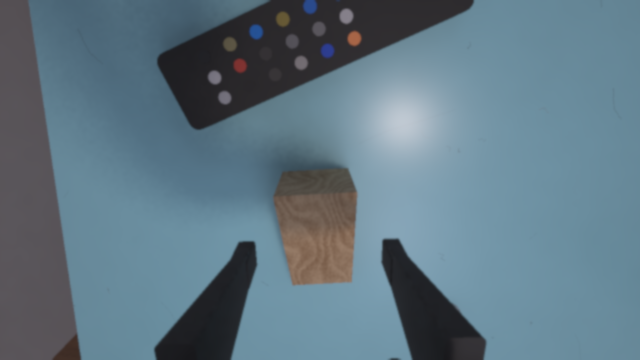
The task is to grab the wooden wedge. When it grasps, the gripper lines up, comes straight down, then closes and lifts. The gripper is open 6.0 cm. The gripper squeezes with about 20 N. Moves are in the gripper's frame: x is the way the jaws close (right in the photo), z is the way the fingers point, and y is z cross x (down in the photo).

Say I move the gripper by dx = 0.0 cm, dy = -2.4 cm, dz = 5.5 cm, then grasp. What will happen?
It's held firmly, and lifts cleanly.

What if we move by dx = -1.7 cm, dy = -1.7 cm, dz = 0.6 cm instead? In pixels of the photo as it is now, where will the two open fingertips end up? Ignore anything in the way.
[220, 215] and [345, 213]

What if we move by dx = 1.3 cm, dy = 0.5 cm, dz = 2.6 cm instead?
[288, 236] and [394, 234]
